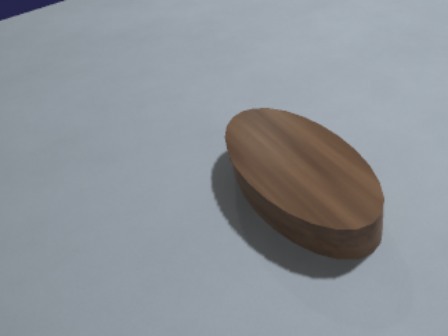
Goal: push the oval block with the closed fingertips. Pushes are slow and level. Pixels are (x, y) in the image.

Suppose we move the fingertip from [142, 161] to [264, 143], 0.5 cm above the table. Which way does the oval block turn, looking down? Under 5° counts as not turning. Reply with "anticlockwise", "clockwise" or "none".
clockwise
